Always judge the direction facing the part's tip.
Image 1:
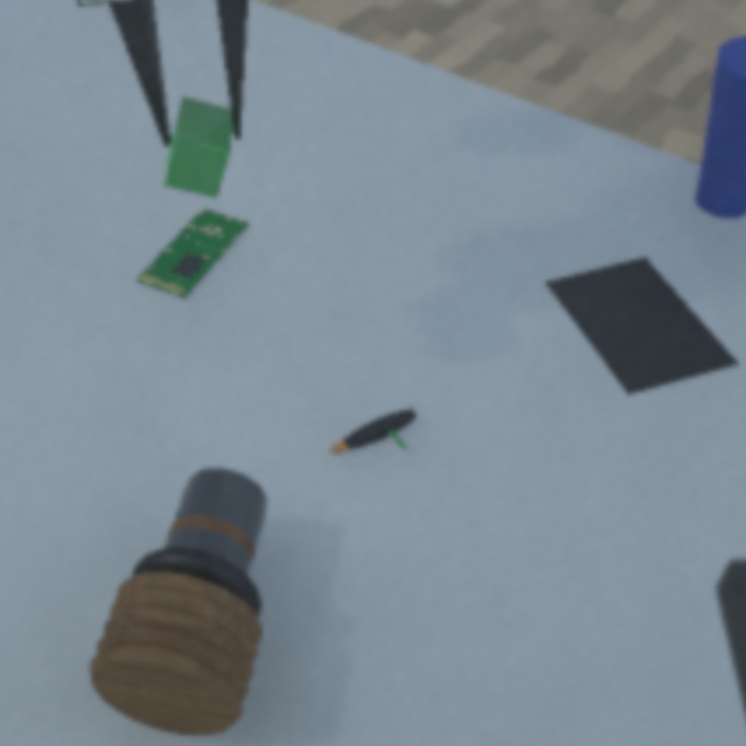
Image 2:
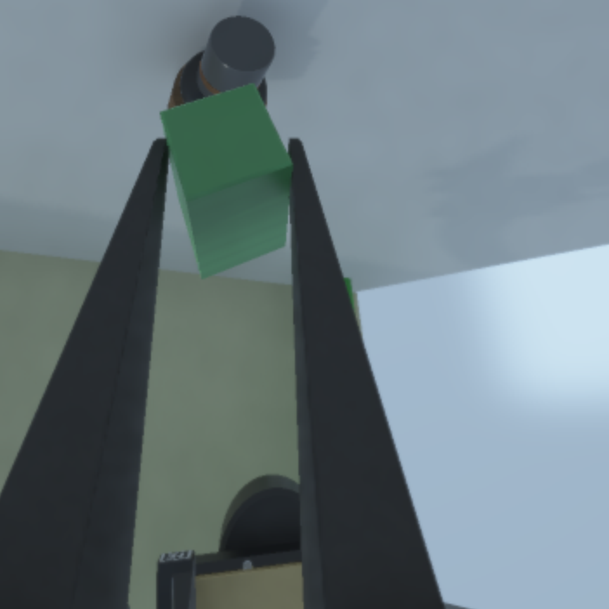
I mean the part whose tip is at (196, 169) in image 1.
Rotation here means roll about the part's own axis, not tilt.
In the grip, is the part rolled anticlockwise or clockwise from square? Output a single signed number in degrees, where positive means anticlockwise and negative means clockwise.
-21

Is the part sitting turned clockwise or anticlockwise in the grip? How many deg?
21 deg clockwise
